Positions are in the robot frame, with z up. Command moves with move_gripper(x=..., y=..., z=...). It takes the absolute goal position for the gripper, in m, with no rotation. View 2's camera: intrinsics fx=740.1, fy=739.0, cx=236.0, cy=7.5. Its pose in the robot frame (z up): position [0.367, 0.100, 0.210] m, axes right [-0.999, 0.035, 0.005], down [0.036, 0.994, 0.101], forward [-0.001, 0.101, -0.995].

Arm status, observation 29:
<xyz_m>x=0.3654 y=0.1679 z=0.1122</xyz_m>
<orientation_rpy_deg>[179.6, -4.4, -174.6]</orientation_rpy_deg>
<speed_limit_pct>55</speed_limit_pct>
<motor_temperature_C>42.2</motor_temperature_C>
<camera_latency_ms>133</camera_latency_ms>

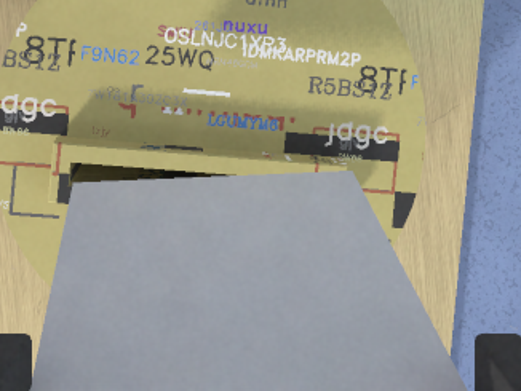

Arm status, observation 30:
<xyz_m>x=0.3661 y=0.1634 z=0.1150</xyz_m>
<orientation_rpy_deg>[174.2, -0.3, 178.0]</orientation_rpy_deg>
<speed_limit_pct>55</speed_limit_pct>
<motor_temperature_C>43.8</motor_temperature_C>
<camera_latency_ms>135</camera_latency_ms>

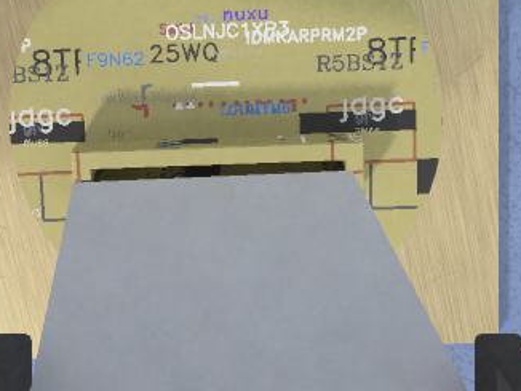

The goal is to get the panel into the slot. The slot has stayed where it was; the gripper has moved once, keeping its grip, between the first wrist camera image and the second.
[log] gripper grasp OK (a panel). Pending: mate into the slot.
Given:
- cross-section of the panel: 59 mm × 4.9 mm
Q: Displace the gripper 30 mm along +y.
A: move_gripper(x=0.3661, y=0.1934, z=0.1150)
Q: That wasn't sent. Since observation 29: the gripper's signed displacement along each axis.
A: x=0.0007 y=-0.0045 z=0.0028
